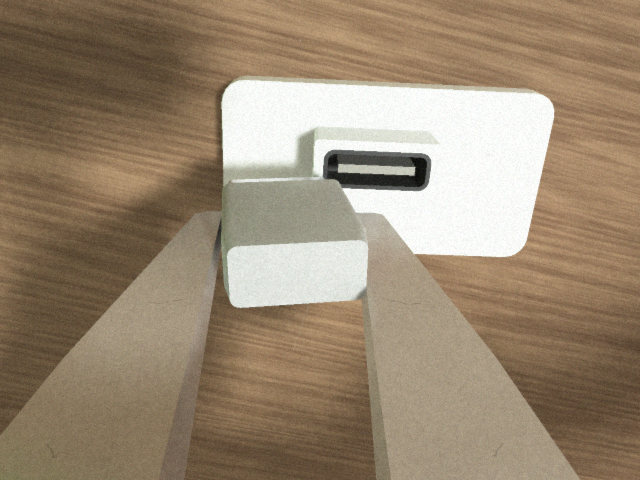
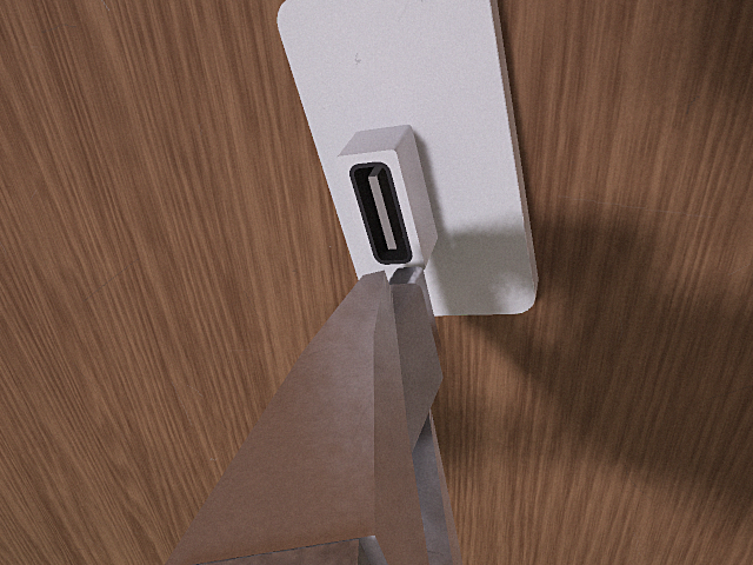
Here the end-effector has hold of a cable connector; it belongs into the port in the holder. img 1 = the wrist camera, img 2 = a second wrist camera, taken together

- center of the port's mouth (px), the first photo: [376, 170]
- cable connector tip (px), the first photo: [278, 191]
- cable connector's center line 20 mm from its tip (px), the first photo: [286, 223]
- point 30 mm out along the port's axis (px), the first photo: [393, 216]
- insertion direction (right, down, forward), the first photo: [-0.02, -0.42, 0.91]
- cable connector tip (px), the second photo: [419, 311]
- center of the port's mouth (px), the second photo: [381, 215]
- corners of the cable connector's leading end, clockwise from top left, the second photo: [394, 267], [422, 265], [443, 352], [416, 353]
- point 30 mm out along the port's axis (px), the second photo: [338, 292]
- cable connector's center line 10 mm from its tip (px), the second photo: [407, 333]
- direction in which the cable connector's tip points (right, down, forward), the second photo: [0.32, -0.46, 0.83]
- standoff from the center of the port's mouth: 0.48 cm
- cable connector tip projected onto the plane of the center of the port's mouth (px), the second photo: [423, 299]
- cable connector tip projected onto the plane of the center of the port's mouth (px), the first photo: [279, 185]
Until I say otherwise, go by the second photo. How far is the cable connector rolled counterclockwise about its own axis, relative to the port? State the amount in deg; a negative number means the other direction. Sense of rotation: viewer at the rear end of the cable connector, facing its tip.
2
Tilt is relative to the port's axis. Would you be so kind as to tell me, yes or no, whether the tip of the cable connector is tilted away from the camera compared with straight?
Yes
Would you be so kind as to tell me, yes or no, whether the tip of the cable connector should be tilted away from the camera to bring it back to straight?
No
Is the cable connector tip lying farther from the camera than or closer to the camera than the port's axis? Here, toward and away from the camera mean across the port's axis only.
farther
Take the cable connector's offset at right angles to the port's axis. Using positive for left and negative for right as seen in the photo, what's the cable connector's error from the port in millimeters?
-17.3 mm
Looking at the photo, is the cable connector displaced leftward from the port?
No
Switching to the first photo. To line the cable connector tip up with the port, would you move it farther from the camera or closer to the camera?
closer
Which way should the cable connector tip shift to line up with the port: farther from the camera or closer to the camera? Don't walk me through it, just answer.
closer
